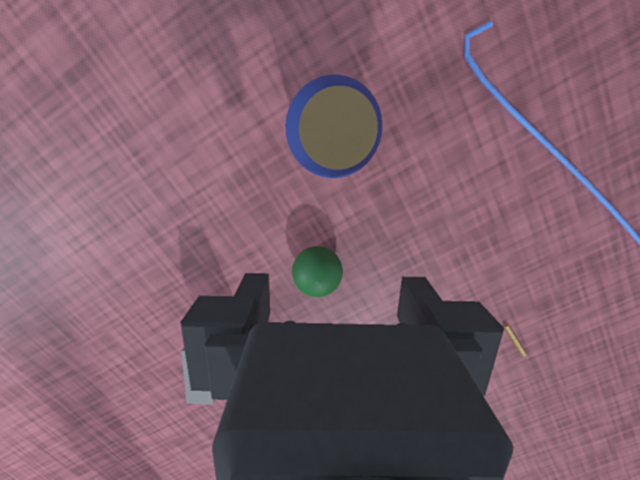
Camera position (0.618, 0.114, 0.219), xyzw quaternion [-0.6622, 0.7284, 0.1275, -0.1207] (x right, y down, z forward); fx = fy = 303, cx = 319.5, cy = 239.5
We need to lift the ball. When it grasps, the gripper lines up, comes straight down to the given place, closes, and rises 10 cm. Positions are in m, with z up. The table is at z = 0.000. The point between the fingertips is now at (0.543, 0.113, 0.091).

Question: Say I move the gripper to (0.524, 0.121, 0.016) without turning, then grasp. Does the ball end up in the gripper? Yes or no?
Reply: Yes

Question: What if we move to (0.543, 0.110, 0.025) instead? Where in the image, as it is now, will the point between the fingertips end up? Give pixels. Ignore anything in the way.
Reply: (333, 244)

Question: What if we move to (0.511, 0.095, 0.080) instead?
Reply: (370, 330)
